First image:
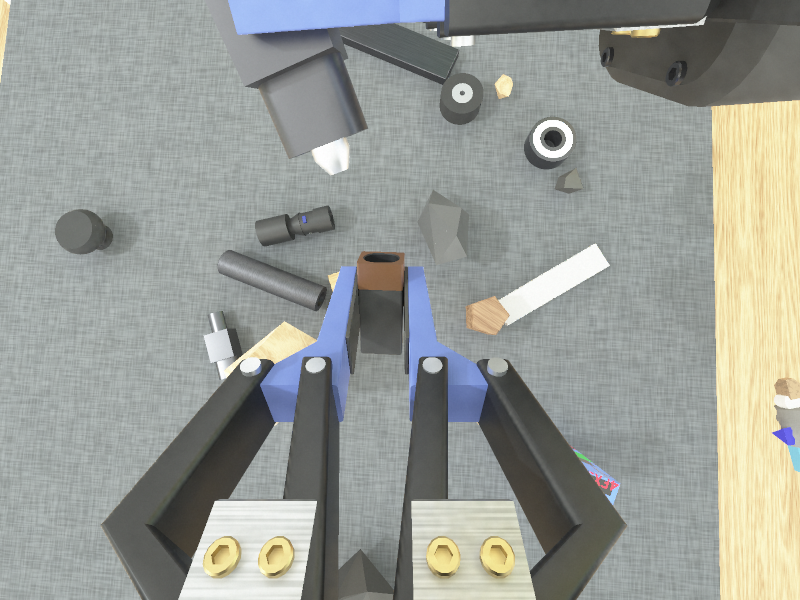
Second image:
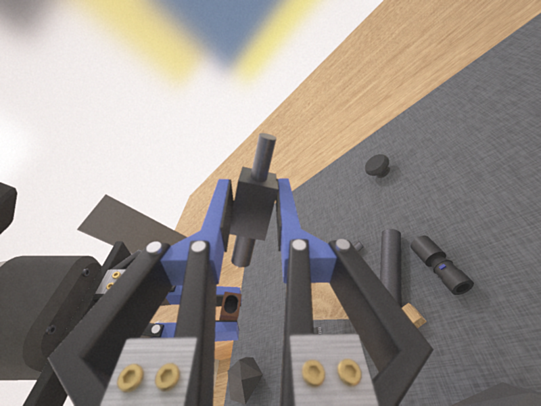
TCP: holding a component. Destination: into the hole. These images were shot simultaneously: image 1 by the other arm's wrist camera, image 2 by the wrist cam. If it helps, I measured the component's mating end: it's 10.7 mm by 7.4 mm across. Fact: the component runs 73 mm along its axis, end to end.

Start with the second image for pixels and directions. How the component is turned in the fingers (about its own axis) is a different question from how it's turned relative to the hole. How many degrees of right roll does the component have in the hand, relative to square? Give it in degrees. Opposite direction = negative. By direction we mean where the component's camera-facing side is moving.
0
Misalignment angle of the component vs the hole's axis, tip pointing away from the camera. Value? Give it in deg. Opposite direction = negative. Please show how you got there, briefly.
If it were straight, the component would be seen about 32° from end-on
It's seen about 52° from end-on
Its back end leans 52 - 32 = 20° away from the camera, so its tip points toward the camera
So: -20
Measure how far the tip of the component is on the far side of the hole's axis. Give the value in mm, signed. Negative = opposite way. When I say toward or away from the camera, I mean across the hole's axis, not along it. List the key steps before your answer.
The second image: tip at x=239, y=264, hole at x=231, y=303
The first image: tip at x=339, y=171, hole at x=381, y=257
Let g be the gap along the axis, d the offset away from the second image's camera, and s the offset to the right in the second image
s ≈ -0.6 mm
In the second image it looks 20.9 mm out along the axis: 0.4 g + 0.92 d = 20.9
In the first image it looks 24.3 mm out along the axis: 0.94 g + 0.06 d + 0.35 s = 24.3
Solving: g = 25.3 mm, d = 11.7 mm
So: 11.7
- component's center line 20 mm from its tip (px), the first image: x=309, y=95
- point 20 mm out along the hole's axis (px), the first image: x=380, y=192
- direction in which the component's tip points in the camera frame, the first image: [0.33, 0.85, 0.41]
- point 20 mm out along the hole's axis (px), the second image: x=235, y=288
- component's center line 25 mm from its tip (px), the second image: x=247, y=226
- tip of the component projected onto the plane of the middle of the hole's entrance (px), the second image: x=234, y=285
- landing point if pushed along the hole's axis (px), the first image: x=344, y=256
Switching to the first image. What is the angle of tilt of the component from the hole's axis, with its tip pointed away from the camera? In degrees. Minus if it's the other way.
-4
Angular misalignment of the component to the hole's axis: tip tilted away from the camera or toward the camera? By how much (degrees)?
toward, 4°
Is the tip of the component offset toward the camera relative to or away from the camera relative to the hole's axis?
away
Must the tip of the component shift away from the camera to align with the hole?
no
